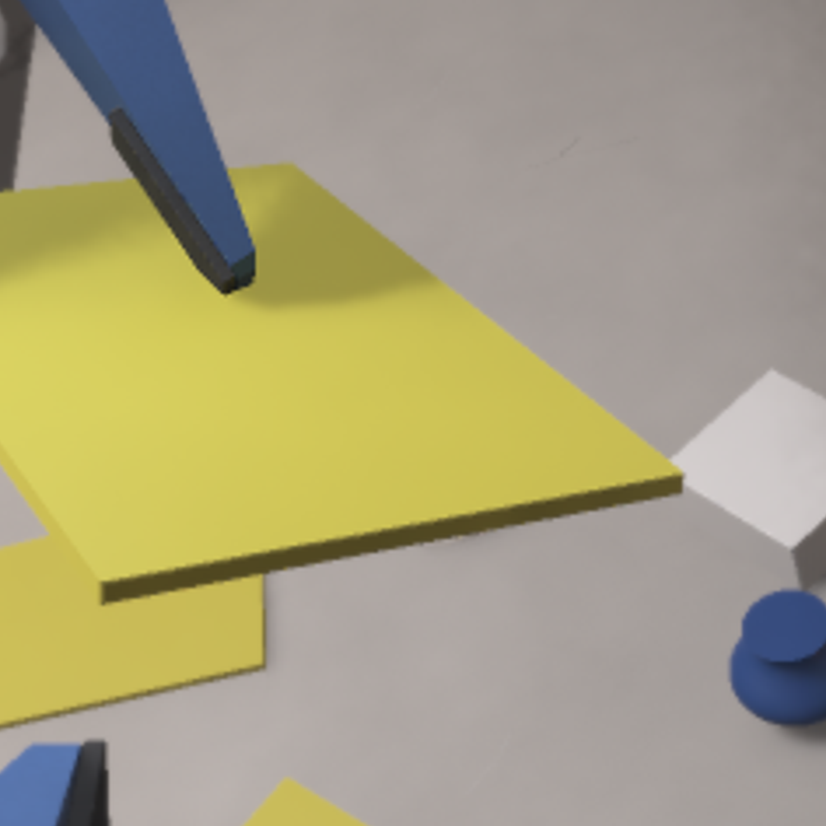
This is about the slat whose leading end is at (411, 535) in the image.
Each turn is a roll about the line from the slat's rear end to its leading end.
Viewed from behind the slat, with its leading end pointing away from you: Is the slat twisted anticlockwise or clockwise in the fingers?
Anticlockwise
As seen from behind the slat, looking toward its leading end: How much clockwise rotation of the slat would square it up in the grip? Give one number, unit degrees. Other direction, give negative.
27.4
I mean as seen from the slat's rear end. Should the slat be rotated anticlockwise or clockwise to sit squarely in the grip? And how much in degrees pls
Clockwise, 27.4°
